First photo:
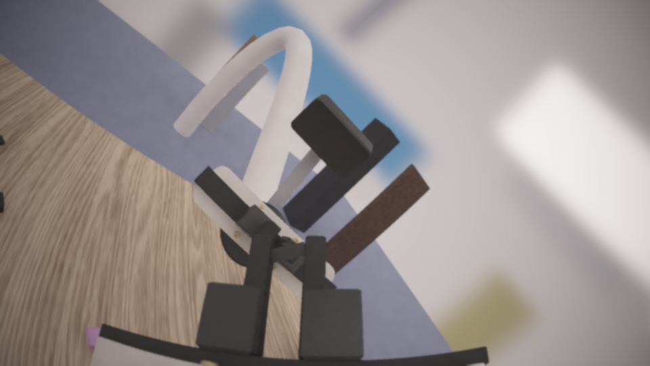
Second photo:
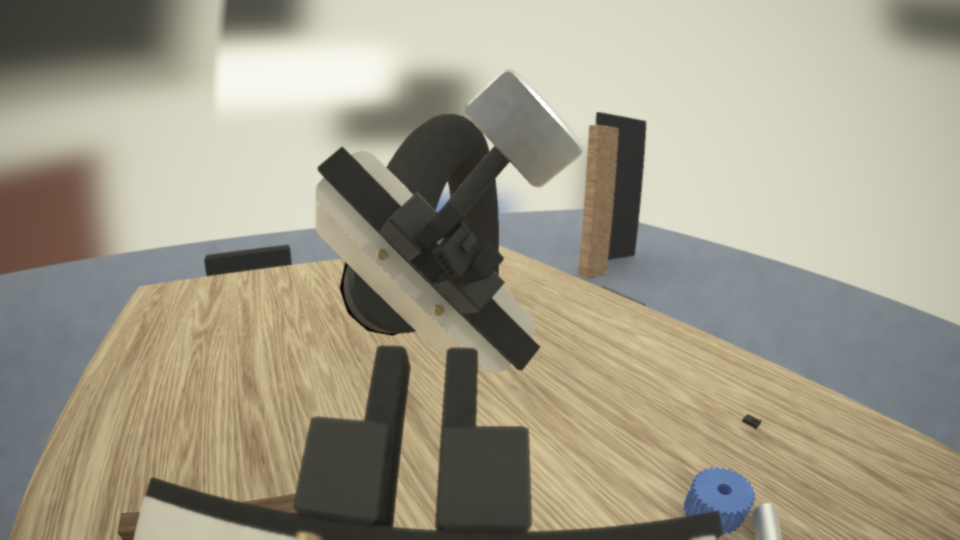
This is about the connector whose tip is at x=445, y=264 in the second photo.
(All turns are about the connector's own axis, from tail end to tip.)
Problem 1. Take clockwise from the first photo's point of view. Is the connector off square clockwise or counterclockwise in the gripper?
counterclockwise

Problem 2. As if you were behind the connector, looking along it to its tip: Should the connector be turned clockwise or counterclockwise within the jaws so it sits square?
clockwise
